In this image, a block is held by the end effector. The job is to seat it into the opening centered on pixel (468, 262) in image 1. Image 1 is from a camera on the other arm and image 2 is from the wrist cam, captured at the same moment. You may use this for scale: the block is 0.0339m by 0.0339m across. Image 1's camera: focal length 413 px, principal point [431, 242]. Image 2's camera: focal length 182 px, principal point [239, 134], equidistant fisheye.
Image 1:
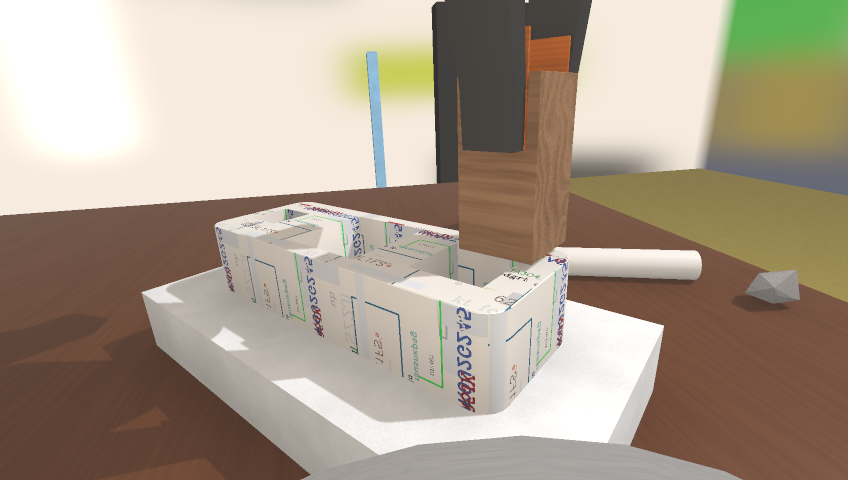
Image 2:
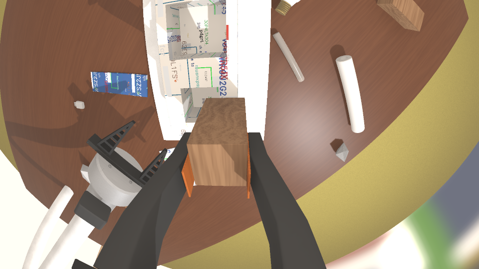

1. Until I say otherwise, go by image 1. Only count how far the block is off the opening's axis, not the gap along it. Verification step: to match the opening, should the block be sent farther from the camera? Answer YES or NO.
NO
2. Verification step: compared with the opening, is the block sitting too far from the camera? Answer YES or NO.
YES
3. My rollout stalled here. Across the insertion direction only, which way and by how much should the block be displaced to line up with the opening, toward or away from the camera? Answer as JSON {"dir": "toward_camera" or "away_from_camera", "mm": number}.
{"dir": "toward_camera", "mm": 15}
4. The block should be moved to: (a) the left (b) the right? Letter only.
a
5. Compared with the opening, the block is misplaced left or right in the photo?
Right
